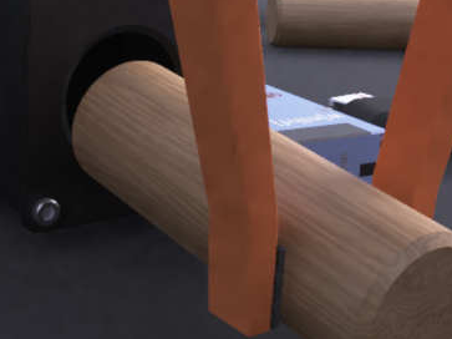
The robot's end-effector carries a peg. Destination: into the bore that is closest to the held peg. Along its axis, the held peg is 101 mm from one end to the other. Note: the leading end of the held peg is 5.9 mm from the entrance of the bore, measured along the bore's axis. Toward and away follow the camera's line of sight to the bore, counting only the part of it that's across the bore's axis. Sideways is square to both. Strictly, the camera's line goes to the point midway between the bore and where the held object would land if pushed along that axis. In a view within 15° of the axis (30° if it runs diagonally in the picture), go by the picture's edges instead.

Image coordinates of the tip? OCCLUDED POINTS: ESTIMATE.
[124, 119]

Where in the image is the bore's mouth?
[126, 97]

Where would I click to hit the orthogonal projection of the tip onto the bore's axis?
[139, 102]

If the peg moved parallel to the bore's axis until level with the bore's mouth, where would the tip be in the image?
[111, 113]

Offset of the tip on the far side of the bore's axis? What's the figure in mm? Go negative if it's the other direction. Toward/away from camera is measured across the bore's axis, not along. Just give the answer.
-2

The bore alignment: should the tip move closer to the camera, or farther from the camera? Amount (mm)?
2 mm farther

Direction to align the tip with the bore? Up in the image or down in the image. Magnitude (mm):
5 mm up

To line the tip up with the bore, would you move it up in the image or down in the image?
Up

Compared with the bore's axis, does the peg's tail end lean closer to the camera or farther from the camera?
Farther

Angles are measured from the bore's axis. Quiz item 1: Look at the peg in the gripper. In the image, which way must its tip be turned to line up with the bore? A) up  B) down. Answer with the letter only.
B
